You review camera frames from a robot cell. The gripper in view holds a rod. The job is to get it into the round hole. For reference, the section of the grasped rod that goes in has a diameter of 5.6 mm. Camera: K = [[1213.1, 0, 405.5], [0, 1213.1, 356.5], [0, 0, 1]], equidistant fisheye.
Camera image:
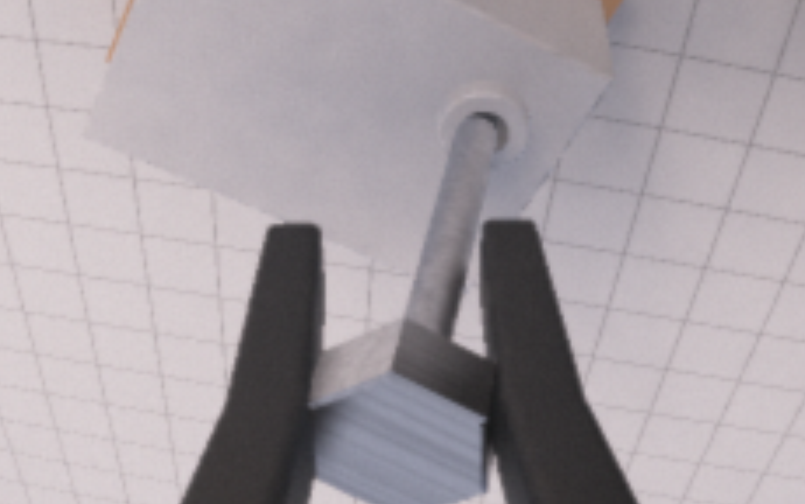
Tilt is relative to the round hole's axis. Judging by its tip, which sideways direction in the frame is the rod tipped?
Right

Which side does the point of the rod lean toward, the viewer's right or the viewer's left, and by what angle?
The viewer's right, 6°

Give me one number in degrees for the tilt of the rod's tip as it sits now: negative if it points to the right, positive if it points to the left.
-6°

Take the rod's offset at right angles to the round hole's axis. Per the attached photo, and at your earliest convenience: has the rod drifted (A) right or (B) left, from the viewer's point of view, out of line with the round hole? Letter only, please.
B

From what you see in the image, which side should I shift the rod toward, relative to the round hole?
The right

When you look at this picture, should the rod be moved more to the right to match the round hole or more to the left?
right

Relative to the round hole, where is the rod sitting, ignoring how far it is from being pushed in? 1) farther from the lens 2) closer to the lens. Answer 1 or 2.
2
